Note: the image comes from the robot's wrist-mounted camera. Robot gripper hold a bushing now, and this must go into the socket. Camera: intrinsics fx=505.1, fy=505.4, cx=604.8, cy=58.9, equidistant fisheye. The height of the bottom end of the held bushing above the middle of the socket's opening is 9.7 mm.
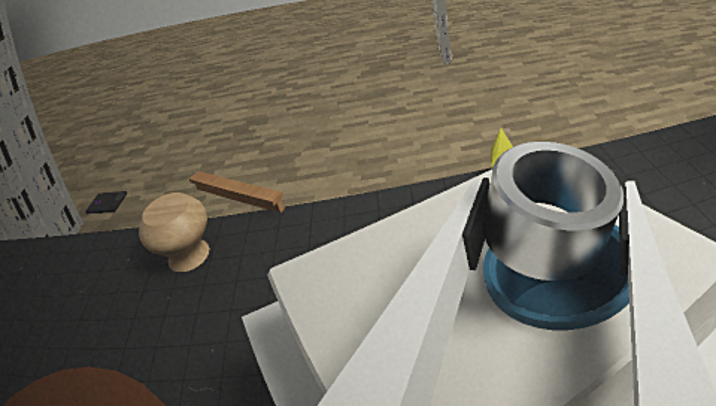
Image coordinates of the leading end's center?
[544, 232]

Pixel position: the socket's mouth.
[562, 261]

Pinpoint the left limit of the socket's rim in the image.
[494, 264]

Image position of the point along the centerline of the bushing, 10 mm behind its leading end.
[551, 206]

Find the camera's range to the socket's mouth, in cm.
14.7 cm

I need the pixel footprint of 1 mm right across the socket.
3.5

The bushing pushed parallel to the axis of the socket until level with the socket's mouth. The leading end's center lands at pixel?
[546, 258]

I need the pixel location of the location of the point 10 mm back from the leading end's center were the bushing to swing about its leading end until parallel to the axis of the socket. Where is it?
[541, 204]

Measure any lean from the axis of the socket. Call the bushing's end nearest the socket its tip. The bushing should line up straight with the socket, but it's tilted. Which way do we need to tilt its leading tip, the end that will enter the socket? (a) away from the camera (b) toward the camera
b

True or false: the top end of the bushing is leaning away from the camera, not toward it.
False

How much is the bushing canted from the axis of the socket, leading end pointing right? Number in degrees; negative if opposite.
-15

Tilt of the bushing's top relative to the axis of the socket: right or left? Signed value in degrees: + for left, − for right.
-15

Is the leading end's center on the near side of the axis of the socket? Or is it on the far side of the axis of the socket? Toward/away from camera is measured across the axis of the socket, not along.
Far side

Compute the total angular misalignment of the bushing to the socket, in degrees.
16 degrees
